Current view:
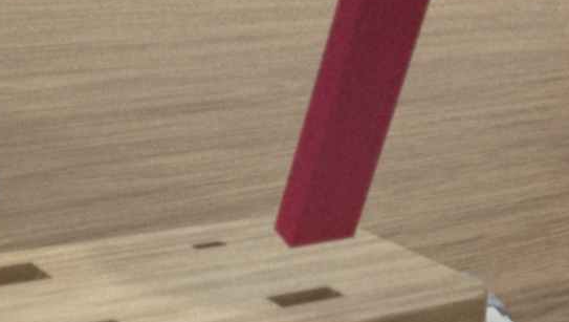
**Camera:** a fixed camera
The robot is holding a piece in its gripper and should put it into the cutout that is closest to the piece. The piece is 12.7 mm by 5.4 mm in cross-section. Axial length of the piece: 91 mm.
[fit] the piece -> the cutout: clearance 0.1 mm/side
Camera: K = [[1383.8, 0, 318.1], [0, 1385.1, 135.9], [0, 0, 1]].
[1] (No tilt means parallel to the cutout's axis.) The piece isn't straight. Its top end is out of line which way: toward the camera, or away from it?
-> toward

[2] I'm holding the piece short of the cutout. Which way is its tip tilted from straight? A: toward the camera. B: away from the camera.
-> B

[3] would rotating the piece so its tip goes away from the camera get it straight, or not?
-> no

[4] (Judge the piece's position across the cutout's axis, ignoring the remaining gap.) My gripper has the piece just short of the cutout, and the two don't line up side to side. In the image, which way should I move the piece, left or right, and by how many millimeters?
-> Left, 0.6 mm

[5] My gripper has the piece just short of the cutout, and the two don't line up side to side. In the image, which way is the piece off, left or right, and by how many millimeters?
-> Right, 0.6 mm

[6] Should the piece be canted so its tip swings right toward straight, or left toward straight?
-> Right
